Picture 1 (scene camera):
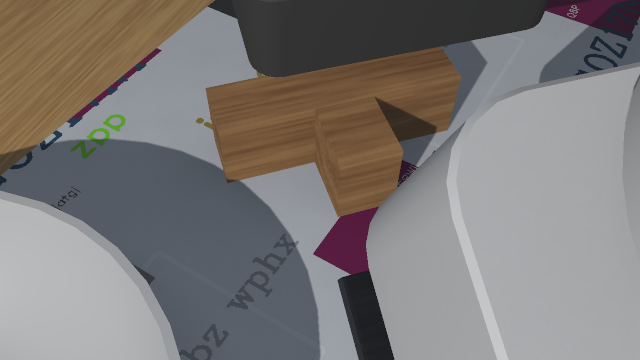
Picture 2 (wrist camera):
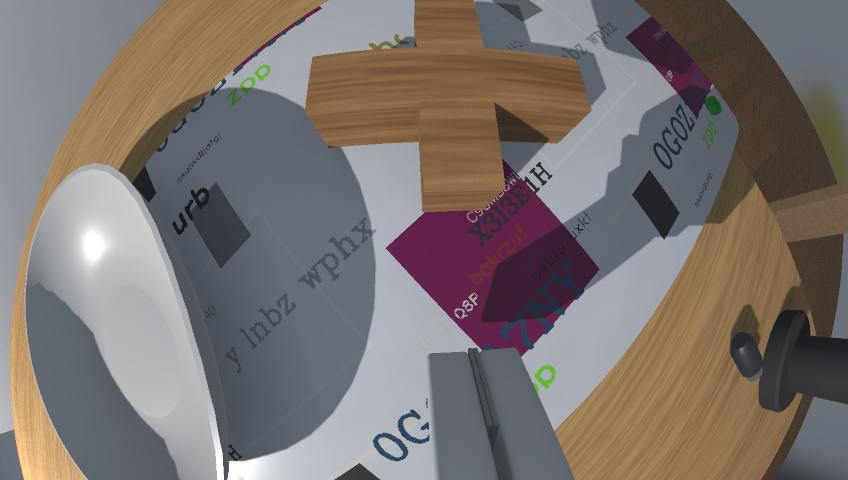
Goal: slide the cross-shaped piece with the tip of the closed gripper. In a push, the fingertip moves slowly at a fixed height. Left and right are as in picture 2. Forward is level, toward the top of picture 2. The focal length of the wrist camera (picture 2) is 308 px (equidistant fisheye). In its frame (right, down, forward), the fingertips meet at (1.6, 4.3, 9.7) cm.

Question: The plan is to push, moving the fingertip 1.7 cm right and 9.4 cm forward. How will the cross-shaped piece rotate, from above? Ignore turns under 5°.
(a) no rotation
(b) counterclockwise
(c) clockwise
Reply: b
